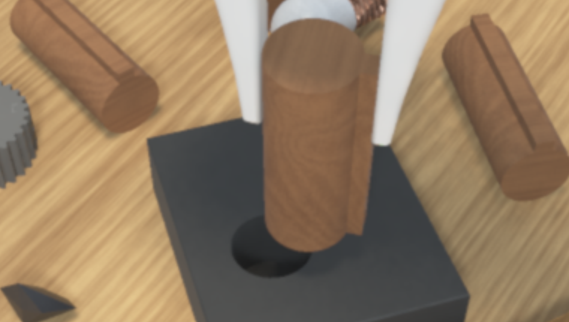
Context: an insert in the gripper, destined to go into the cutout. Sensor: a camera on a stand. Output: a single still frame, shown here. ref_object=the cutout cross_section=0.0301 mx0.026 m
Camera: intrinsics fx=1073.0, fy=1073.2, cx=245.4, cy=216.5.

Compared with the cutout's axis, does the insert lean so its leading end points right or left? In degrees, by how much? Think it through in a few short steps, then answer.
Leading end at (307, 215)
50 mm back along its center line: (311, 105)
If it were straight, that would be at (310, 92)
The difference has a component of 0.5 px right
At about 3.81 px/mm, that's 0.5 / 3.81 = 0.1 mm
Its back end leans asin(0.1 / 50) = 0° that way
So: 0 deg
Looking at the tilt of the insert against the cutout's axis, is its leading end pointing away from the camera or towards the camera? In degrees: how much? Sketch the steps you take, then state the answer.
If it were straight, the insert would be seen about 41° from end-on
It's seen about 35° from end-on
Its back end leans 41 - 35 = 6° towards the camera, so its leading end points away from the camera
So: 6 deg away
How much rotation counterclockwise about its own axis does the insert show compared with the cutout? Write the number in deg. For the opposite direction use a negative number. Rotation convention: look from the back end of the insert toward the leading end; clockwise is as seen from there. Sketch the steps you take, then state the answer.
Across its leading end, its midline runs from (259, 206) to (356, 224)
Matched to the cutout, that would run from (260, 227) to (354, 203)
So it's rolled about 31° clockwise
So: -31
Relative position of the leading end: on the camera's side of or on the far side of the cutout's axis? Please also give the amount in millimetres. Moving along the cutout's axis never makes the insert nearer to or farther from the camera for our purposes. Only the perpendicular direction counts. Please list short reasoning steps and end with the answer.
Leading end at (307, 215), cutout at (271, 245)
Gap along the axis ≈ 18.7 mm
Pushed straight in, it lands at (306, 254)
Its miss has a component of 8.9 px towards the camera
Scale that way ≈ 2.48 px/mm
Offset = 8.9 / 2.48 = 3.6 mm
So: 3.6 mm to the camera's side
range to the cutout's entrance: 33.9 cm
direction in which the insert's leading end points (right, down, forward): [0.03, 0.57, 0.82]
